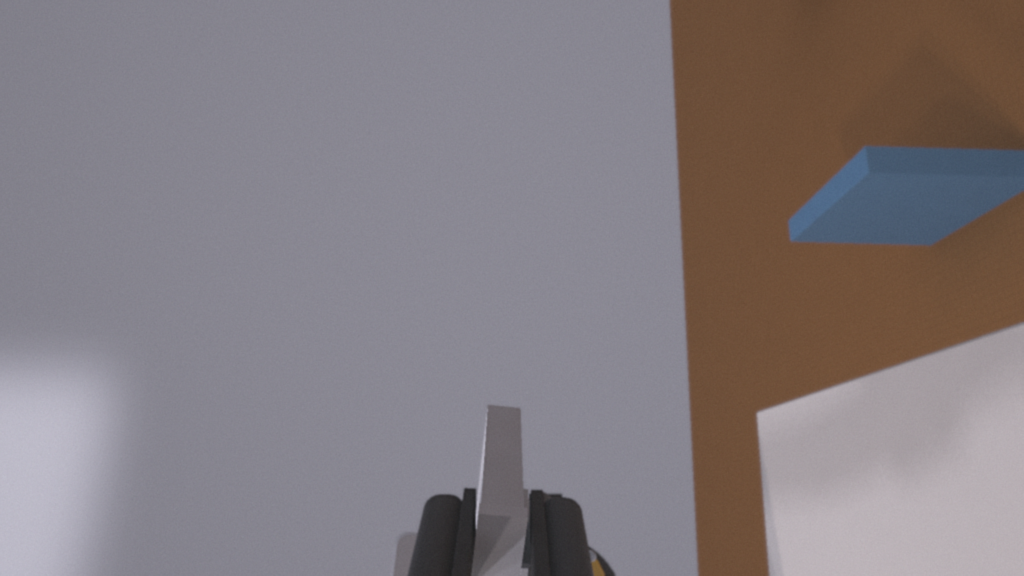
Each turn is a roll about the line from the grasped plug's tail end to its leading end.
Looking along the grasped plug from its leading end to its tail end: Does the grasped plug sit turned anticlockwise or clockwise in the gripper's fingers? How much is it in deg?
anticlockwise, 4.8°
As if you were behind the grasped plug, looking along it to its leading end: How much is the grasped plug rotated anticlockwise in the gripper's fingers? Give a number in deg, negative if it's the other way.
-4.8
